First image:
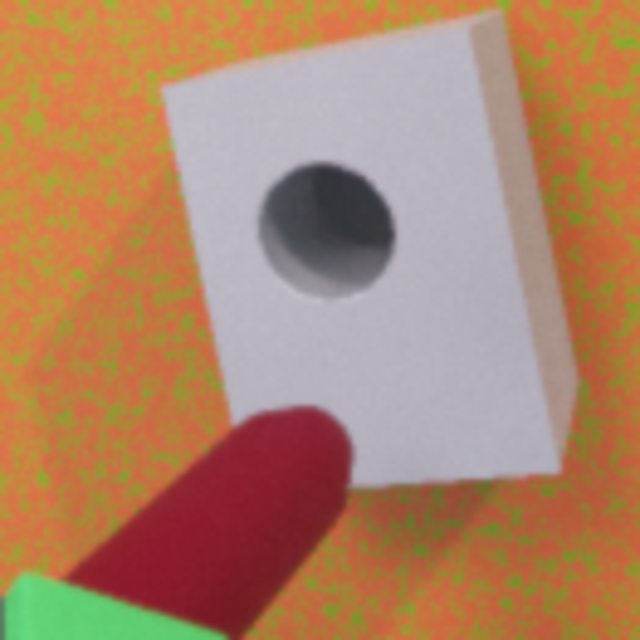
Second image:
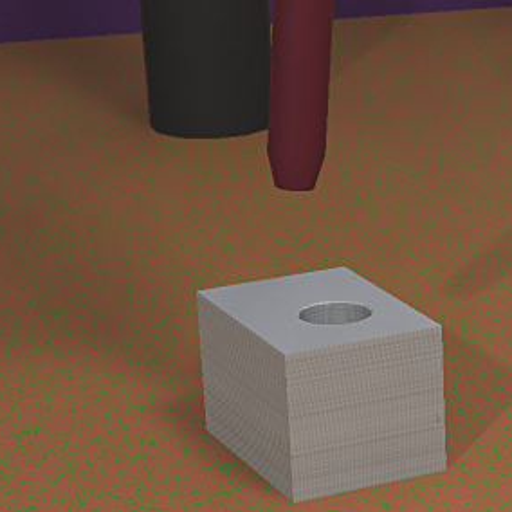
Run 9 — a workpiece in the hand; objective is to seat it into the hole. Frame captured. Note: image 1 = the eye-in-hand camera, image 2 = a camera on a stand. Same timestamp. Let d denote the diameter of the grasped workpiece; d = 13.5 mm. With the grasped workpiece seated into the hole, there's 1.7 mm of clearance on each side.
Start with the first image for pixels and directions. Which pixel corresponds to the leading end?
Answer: (311, 447)
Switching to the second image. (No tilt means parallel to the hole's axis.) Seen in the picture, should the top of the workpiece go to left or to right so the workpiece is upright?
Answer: left
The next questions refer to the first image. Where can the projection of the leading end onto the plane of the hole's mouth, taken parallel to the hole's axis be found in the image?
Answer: (361, 374)
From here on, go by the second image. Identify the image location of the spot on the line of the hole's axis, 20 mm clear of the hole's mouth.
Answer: (330, 229)
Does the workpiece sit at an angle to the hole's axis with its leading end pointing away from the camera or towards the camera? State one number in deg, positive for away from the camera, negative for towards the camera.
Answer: -3
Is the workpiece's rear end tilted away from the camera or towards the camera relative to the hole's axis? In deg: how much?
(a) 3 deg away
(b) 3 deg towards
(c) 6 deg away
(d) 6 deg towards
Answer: a
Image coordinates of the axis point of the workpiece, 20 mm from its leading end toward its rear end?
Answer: (298, 101)
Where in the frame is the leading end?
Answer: (294, 186)
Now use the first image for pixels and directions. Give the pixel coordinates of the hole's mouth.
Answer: (324, 233)
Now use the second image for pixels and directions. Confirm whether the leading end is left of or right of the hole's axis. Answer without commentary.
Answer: left
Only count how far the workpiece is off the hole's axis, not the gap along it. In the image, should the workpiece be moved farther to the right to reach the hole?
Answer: Yes
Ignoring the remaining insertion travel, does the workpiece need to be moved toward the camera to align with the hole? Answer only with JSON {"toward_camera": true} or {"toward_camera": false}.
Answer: {"toward_camera": true}
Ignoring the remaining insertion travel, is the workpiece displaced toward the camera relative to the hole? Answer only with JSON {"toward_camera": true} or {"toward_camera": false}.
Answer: {"toward_camera": false}
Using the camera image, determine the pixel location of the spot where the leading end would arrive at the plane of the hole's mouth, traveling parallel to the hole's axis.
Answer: (300, 292)
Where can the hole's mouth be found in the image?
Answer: (335, 312)
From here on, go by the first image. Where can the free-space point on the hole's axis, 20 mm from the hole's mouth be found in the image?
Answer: (283, 270)
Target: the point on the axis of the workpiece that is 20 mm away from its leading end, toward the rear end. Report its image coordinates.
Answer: (238, 523)
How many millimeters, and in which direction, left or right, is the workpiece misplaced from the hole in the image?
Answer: 5 mm, right
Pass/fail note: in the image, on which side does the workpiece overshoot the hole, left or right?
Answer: Right
